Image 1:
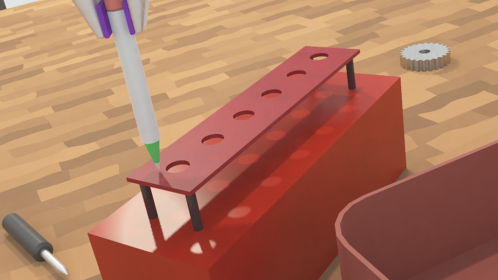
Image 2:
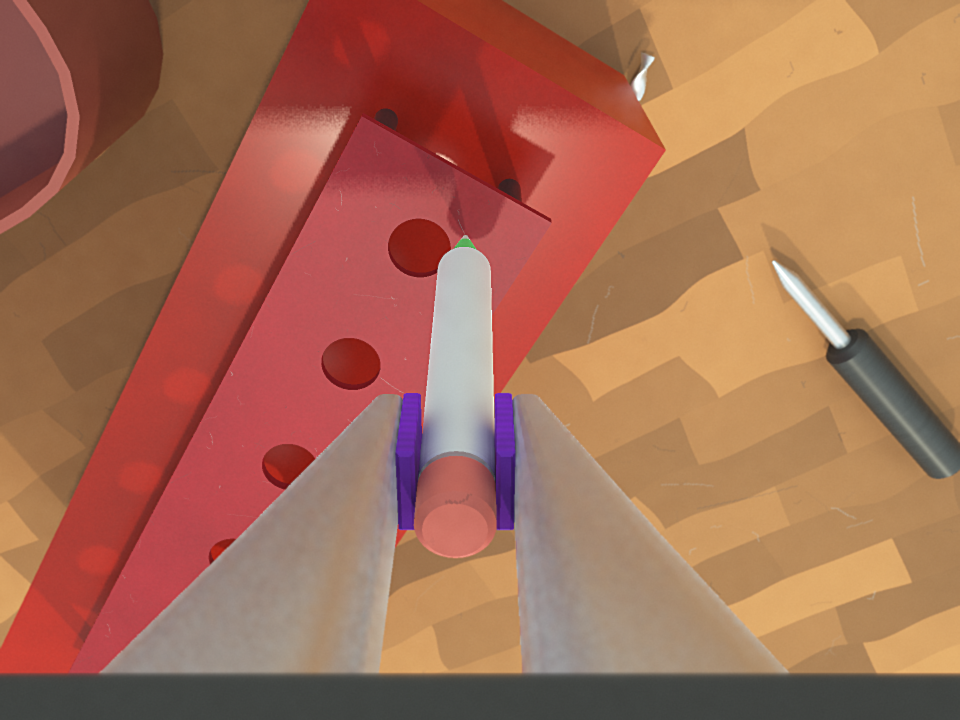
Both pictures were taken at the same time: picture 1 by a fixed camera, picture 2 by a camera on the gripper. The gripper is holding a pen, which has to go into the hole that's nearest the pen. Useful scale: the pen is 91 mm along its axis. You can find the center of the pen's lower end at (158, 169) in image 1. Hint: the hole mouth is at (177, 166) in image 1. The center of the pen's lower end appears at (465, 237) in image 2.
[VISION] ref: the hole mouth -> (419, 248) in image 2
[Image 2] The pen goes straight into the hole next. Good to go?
No. Shift the pen 8.7 mm left and 3.6 mm to the far side. Then slide it straight in.
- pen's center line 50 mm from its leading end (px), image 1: (134, 76)
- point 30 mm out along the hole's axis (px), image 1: (164, 112)
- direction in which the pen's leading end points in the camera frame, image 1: [0.16, 0.88, 0.45]
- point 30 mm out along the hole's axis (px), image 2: (410, 314)
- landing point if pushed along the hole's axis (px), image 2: (465, 235)
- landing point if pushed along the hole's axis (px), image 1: (159, 171)

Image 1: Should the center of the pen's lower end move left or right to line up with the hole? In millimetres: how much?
right, 9.4 mm

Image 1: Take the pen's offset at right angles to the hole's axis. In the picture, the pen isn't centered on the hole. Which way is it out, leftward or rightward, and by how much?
Leftward, 9.4 mm
